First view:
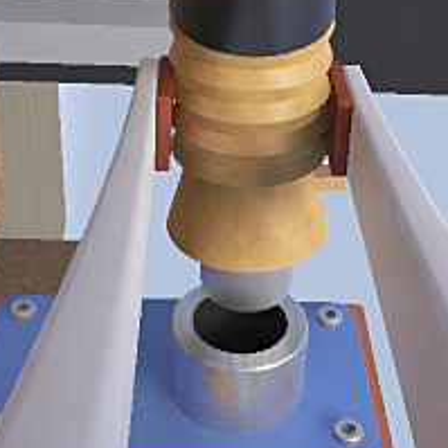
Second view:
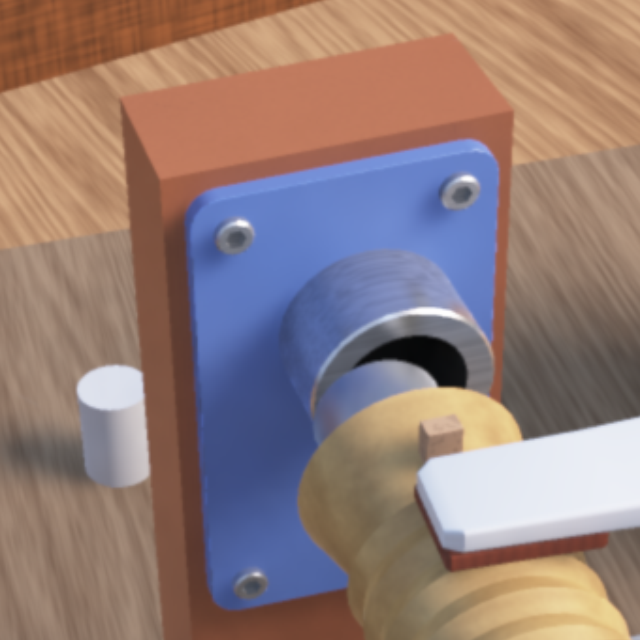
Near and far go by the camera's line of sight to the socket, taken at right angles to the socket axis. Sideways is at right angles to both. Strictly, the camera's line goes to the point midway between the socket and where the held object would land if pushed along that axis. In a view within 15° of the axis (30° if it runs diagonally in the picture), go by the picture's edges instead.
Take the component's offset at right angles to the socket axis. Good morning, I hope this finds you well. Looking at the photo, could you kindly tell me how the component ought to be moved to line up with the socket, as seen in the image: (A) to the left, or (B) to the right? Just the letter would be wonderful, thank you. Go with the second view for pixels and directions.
B
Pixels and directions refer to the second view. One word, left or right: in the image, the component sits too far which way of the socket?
left
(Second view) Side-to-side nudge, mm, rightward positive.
4.5 mm
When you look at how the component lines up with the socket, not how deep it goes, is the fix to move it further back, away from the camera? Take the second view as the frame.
Yes
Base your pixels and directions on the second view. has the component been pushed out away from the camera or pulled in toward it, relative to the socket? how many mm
pulled in toward the camera, 3.1 mm
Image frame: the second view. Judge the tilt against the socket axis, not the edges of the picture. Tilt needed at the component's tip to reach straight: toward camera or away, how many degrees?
Away, 2°
